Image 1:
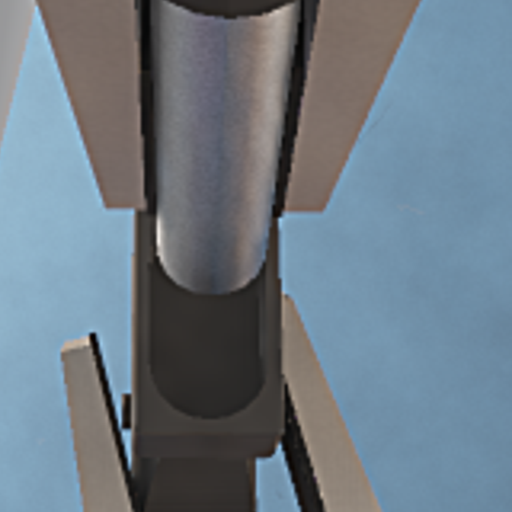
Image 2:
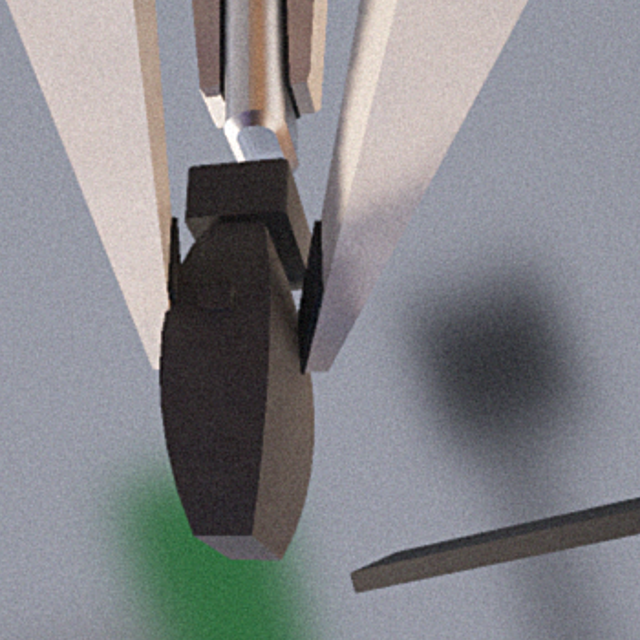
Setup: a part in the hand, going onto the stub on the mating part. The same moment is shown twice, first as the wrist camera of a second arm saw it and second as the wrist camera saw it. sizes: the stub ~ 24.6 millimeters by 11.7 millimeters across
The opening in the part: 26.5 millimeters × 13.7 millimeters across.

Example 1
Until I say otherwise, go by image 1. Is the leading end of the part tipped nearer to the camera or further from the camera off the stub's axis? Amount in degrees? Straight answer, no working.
0°
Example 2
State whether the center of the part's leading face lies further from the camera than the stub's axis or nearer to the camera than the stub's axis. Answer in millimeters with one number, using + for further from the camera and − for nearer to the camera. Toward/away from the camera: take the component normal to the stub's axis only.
-7.6
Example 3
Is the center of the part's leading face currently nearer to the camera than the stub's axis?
yes
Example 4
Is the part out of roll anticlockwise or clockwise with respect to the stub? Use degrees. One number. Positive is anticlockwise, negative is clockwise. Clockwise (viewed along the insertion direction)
-1
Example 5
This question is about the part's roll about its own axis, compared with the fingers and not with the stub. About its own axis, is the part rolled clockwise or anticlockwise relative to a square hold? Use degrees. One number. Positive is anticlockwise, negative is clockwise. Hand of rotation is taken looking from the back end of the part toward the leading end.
+14
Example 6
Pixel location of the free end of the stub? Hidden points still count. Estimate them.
(212, 196)
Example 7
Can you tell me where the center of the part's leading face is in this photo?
(208, 309)
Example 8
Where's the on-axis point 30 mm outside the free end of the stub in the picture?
(207, 292)
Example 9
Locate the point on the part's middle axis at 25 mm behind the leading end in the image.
(195, 374)
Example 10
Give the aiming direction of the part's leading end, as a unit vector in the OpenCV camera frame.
[0.06, -0.38, -0.92]
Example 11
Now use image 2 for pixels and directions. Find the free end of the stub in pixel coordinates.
(263, 156)
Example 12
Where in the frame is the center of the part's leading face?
(254, 206)
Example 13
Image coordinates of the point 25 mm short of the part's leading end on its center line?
(249, 333)
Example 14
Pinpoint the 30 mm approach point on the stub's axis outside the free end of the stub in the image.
(265, 296)
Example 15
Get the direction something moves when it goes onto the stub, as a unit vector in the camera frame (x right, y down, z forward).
[0.00, -0.94, 0.33]
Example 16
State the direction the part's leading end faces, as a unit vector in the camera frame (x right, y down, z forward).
[0.05, -0.95, 0.32]
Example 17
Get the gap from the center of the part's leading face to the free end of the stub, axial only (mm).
15.4
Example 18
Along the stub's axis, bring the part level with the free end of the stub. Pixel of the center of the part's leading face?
(253, 134)
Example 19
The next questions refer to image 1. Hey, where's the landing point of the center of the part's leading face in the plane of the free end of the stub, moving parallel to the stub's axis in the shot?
(210, 260)
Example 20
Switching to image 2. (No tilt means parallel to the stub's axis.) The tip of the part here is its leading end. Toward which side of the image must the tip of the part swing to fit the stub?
Left
